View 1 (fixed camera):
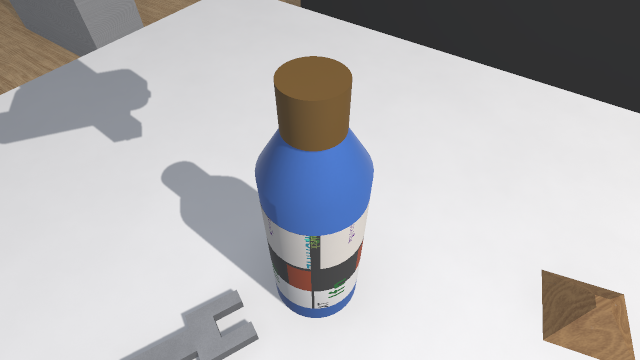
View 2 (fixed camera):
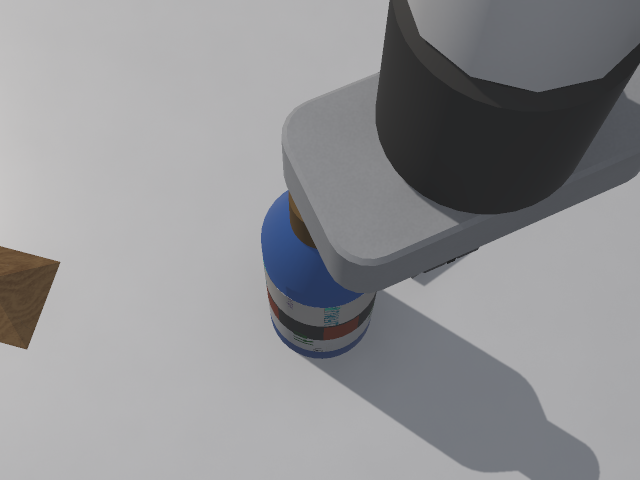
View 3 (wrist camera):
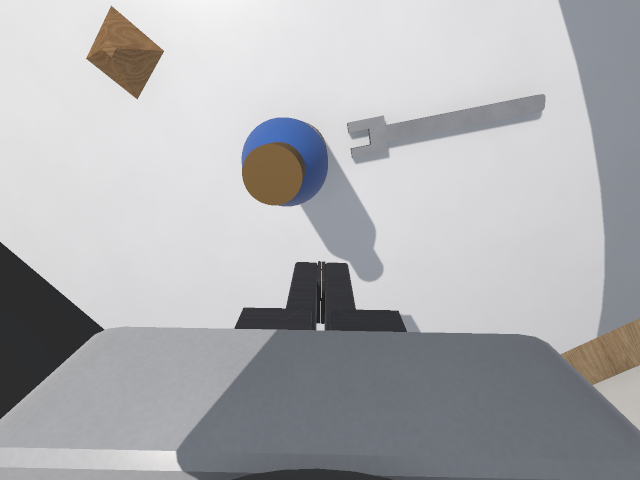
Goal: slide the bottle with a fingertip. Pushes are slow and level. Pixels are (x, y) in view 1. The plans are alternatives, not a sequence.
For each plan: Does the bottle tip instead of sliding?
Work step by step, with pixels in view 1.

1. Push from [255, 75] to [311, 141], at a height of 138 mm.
Center of mass: [315, 222]
The push is 138 mm up, and the edge of the base is 27 mm past the center of mass.
Tipping takes table friction over about 0.2, and most tables have more.
Answer: Yes.

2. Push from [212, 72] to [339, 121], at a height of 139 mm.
Center of mass: [315, 222]
The push is 139 mm up, and the edge of the base is 26 mm past the center of mass.
Tipping takes table friction over about 0.2, and most tables have more.
Answer: Yes.
